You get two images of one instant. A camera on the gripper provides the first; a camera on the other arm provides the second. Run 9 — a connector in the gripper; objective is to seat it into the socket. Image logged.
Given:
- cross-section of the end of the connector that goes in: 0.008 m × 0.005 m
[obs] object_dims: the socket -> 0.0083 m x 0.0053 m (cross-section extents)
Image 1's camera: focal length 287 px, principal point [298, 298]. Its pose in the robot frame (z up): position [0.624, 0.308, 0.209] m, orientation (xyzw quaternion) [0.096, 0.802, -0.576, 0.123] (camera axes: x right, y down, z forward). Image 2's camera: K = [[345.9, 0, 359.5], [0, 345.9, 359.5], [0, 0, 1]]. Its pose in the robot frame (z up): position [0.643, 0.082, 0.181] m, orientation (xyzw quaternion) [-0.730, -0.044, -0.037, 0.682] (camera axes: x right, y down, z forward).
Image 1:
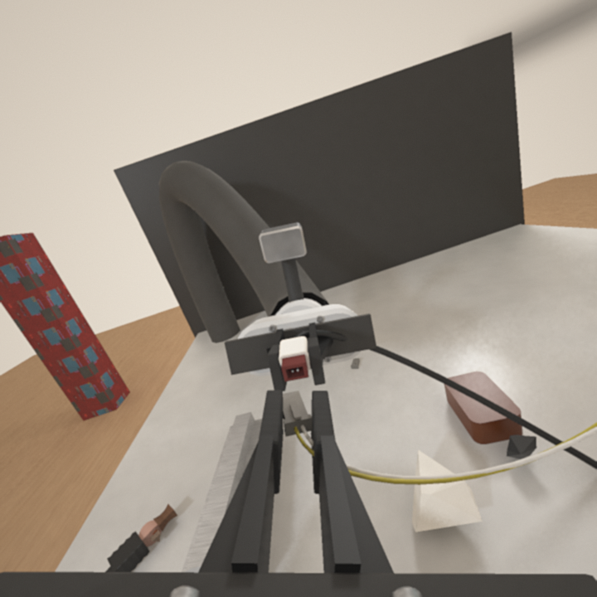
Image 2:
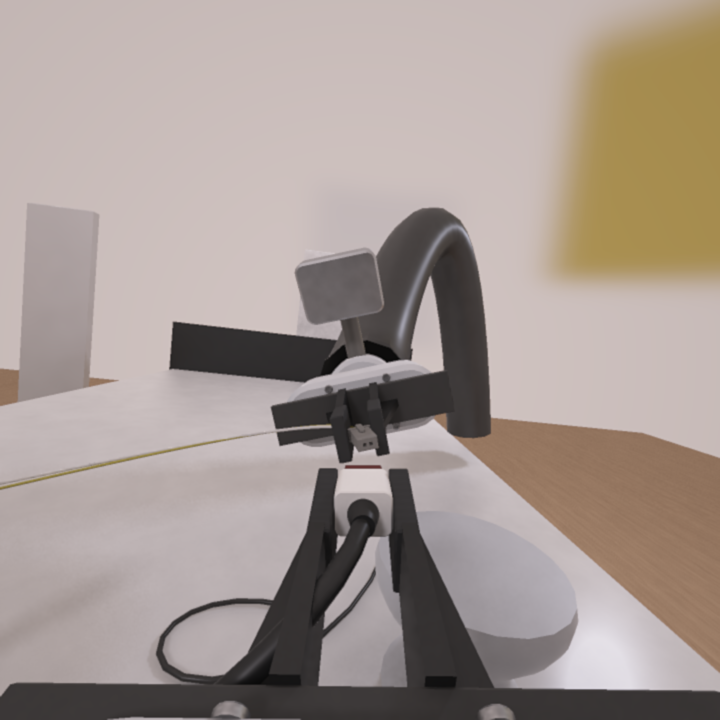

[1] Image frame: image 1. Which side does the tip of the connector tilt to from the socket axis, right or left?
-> left
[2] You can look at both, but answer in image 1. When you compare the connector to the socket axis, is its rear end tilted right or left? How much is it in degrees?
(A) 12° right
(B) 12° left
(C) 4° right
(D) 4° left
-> A
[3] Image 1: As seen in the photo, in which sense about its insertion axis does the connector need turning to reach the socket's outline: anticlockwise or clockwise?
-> anticlockwise
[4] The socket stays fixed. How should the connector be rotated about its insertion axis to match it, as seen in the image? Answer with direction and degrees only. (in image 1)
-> counterclockwise 8 degrees
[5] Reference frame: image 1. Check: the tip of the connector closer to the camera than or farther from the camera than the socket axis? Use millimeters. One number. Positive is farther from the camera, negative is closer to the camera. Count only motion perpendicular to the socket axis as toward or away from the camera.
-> -4.0
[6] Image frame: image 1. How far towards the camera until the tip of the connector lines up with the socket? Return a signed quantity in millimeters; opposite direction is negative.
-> -4.0
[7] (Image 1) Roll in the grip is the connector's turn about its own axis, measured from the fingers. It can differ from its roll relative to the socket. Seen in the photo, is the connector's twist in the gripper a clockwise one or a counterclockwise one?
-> It's a counterclockwise twist.
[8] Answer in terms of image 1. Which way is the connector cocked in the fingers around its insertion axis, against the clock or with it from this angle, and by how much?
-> Against the clock, 4°
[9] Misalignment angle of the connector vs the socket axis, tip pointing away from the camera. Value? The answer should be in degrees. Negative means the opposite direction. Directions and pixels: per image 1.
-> 3
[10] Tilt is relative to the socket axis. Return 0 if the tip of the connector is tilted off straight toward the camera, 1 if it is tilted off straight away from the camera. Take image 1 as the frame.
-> 1
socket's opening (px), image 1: [295, 372]
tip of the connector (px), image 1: [289, 397]
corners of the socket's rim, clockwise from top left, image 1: [285, 369], [302, 366], [304, 375], [287, 378]
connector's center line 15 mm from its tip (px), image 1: [297, 423]
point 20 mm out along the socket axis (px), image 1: [295, 401]
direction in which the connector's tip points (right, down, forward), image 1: [-0.23, -0.28, 0.93]
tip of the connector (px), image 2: [367, 444]
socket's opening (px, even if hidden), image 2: [363, 478]
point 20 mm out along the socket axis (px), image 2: [363, 457]
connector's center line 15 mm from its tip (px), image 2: [359, 434]
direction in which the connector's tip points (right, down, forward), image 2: [0.20, 0.05, -0.98]
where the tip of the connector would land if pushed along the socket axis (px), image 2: [368, 464]
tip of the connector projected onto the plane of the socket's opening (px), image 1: [289, 365]
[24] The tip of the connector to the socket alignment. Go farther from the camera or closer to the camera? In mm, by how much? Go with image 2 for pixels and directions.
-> farther, 4.4 mm
